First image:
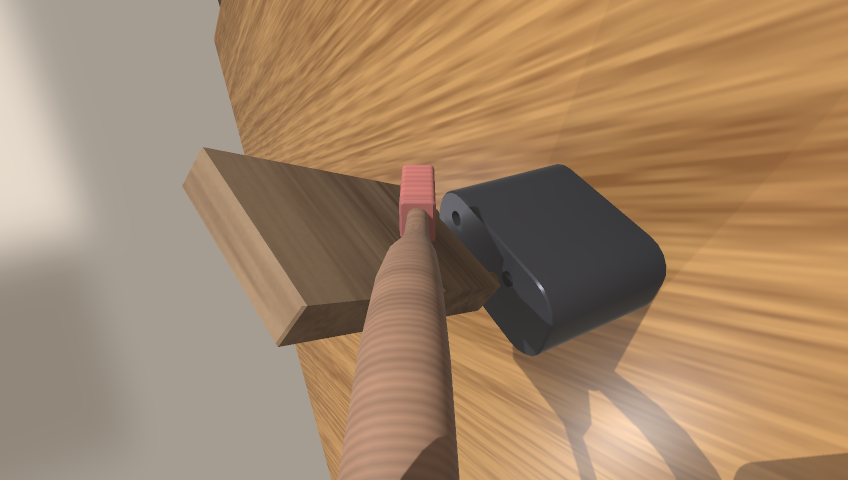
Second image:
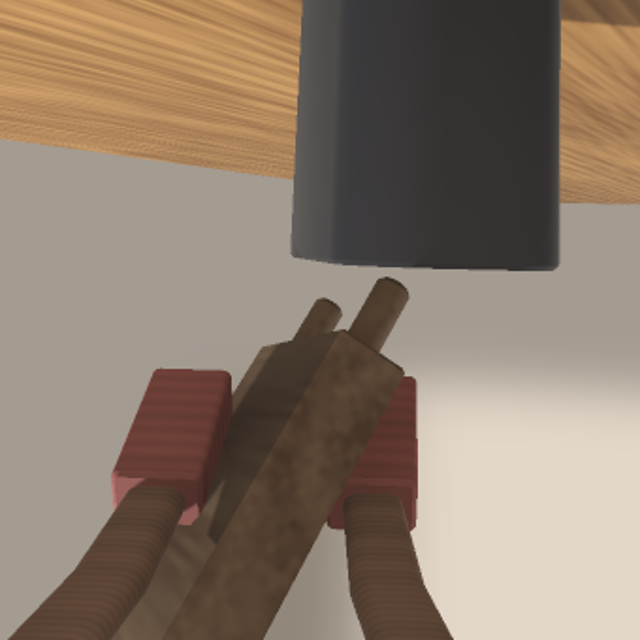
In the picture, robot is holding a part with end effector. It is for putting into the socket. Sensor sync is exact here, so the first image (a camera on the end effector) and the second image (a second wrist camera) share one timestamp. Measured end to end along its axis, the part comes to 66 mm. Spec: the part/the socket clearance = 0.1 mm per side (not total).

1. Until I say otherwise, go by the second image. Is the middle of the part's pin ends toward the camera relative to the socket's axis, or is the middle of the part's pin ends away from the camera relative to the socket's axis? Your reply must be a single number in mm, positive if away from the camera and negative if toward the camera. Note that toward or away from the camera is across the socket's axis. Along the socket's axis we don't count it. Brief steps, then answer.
The second image: leading end at (360, 294), socket at (363, 260)
The first image: leading end at (462, 246), socket at (480, 247)
Let g be the gap along the axis, d the offset away from the second image's camera, and s the offset to the right in the second image
s ≈ -0.2 mm
In the second image it looks 4.1 mm out along the axis: 1.0 g - 0.02 d = 4.1
In the first image it looks -1.5 mm across the axis (down is positive): -0.64 d + 0.77 s = -1.5
Solving: g = 4.1 mm, d = 2.1 mm
Answer: +2.1

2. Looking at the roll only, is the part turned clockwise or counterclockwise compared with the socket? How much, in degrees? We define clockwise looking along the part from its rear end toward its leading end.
5° clockwise

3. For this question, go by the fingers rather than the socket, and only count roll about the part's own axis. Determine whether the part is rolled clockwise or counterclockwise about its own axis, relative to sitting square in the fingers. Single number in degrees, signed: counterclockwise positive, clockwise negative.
-24

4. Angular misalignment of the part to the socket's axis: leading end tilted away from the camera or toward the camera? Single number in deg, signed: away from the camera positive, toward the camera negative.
+20

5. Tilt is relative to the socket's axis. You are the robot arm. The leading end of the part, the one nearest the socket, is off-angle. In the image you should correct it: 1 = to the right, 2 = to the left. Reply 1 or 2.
2

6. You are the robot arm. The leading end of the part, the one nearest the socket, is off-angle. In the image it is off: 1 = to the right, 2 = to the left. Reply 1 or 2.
1
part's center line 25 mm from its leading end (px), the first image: (403, 244)
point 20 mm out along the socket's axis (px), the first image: (411, 268)
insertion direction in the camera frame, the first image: [0.87, -0.26, 0.42]
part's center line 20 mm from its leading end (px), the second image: (274, 444)
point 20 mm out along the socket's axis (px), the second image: (357, 431)
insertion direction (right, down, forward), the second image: [0.03, -0.99, 0.15]
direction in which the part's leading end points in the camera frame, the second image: [0.48, -0.76, 0.44]
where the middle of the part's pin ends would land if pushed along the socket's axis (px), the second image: (362, 260)
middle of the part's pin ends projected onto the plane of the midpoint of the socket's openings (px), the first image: (475, 242)

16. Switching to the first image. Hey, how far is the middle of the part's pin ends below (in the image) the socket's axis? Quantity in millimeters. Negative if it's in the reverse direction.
-1.5
